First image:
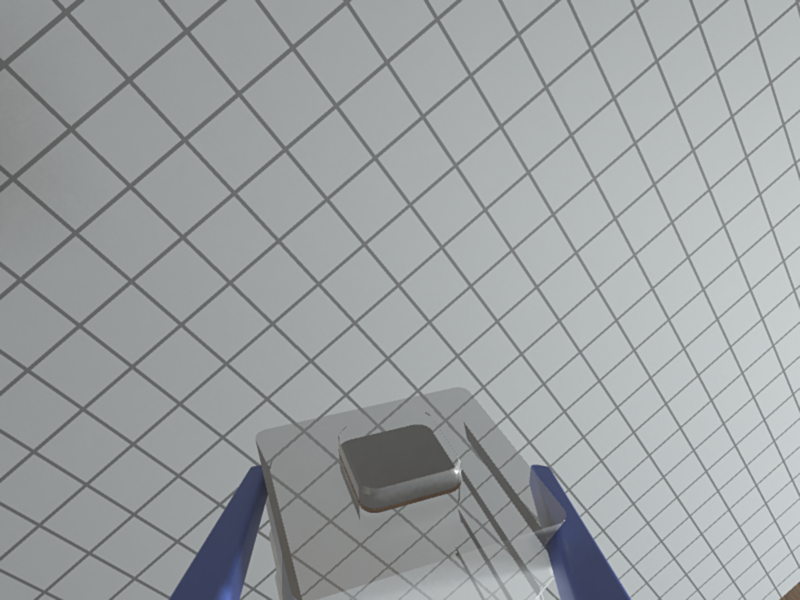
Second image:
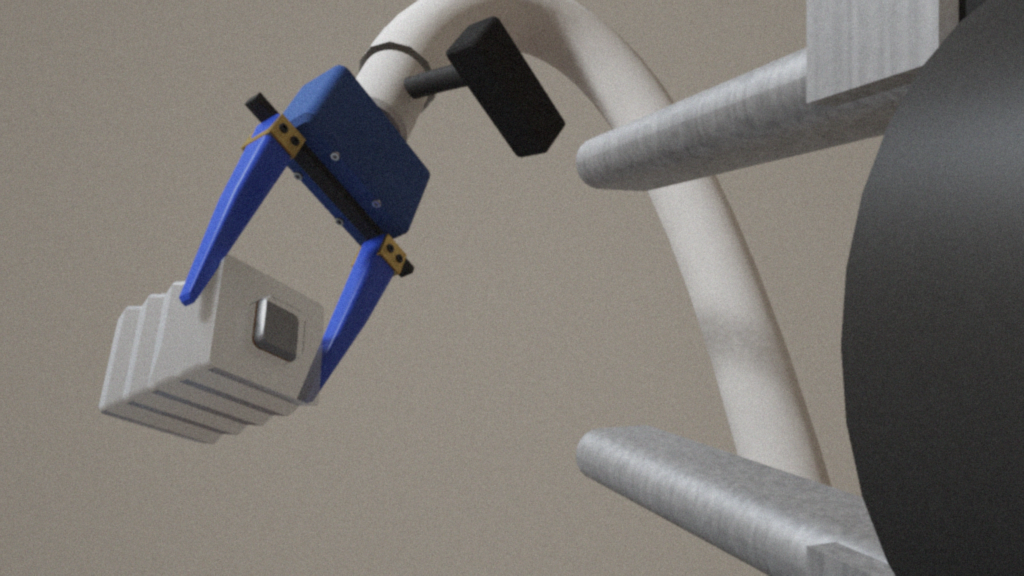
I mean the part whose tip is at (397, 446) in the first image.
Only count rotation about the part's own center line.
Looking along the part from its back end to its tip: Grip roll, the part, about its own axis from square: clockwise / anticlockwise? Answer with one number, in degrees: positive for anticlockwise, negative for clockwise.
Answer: -20

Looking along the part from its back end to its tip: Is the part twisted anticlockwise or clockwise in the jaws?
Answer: Clockwise

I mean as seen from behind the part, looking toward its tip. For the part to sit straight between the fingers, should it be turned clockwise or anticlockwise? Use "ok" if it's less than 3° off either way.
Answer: Anticlockwise

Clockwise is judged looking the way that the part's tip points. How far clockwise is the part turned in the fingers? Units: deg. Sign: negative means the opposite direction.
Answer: +20
